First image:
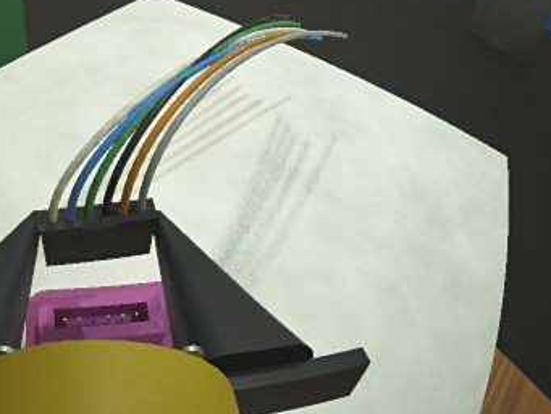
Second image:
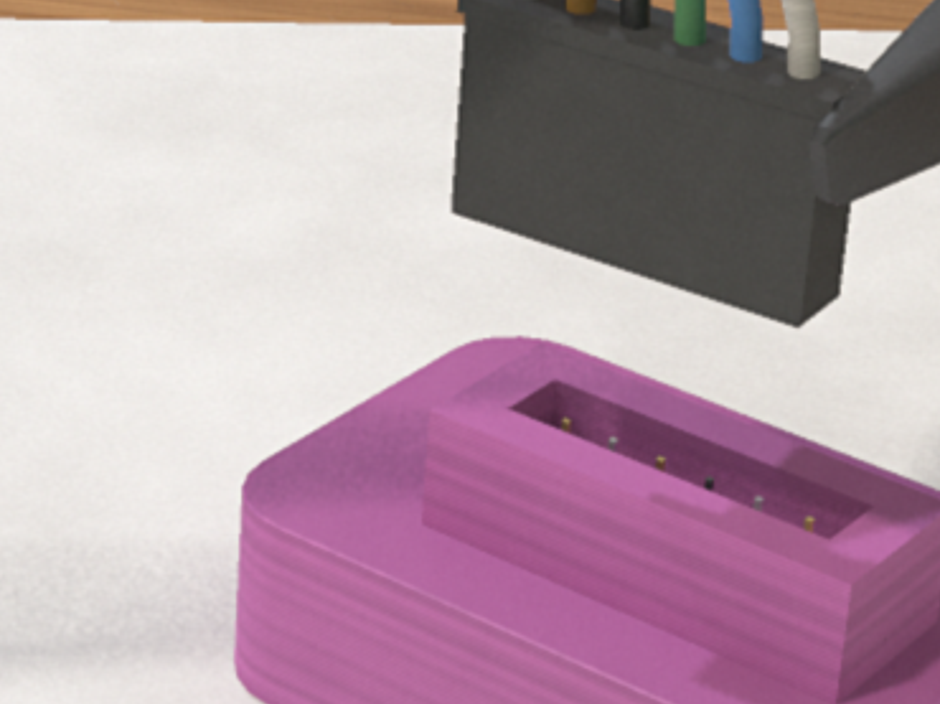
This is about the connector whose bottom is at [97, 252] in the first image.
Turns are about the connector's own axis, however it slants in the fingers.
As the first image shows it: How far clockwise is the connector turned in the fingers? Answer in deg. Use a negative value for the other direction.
-8
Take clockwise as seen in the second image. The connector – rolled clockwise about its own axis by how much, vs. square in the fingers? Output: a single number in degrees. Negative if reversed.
-8
